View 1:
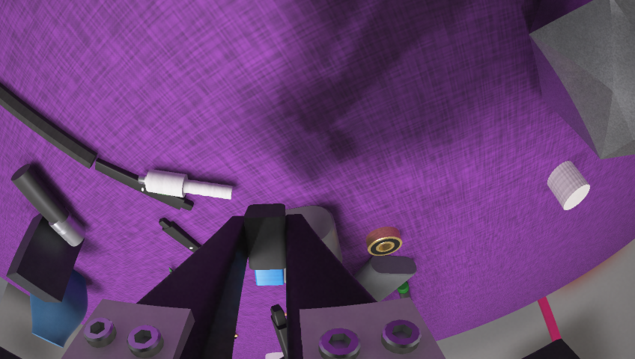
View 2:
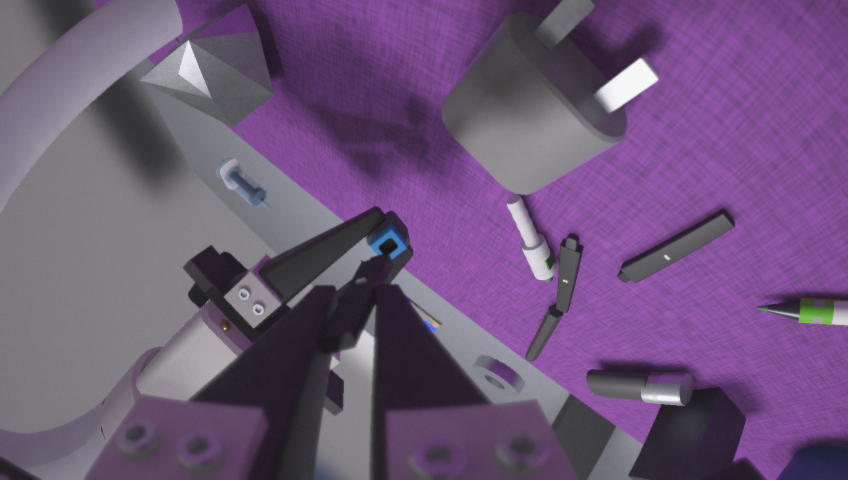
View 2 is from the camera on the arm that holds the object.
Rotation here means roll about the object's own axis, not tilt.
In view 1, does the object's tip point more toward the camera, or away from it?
Toward
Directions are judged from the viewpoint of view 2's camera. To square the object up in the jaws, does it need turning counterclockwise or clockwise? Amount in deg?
18° clockwise
